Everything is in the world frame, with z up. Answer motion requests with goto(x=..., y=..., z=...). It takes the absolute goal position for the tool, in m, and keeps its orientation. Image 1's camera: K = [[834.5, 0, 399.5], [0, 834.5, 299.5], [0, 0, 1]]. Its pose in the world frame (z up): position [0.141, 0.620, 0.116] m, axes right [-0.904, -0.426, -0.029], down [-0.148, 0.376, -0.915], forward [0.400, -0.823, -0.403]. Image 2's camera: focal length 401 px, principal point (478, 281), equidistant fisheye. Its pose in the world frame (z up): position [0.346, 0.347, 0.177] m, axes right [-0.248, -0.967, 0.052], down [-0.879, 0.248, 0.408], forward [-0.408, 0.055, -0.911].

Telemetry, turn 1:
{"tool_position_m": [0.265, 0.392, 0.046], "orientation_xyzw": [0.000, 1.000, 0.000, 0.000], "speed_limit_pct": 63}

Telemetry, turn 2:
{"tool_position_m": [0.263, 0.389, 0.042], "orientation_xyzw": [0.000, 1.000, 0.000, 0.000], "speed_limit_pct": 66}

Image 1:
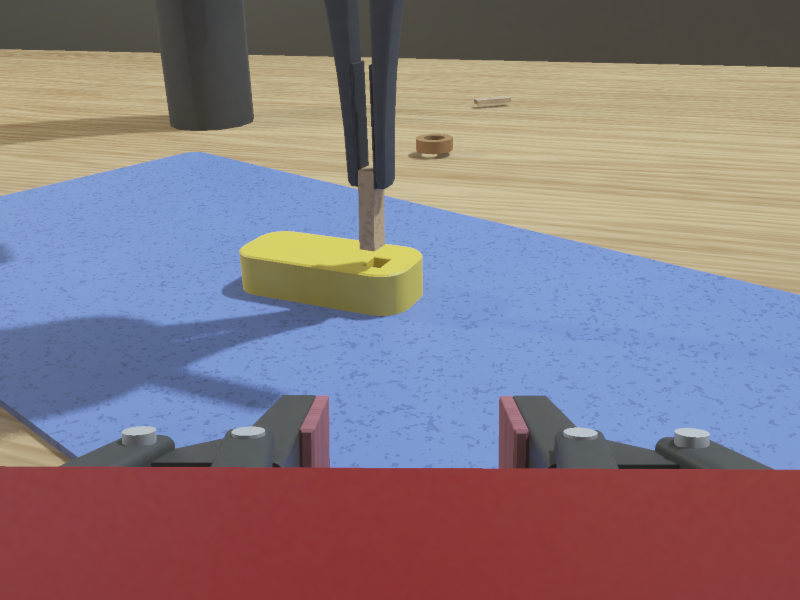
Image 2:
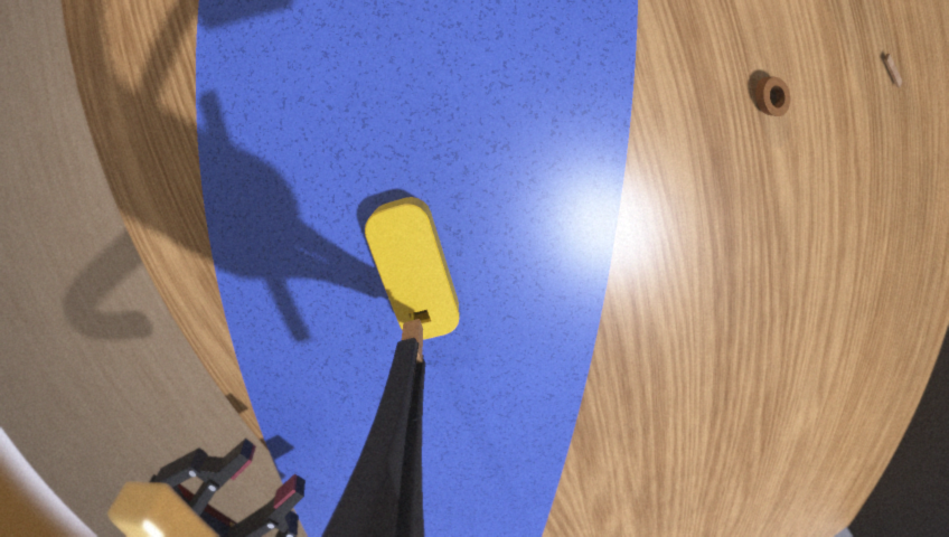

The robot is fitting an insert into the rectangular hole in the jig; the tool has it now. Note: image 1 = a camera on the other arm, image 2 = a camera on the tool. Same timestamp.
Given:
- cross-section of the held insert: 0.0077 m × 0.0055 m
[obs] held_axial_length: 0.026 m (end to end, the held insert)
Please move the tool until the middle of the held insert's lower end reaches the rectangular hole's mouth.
goto(x=0.263, y=0.386, z=0.036)
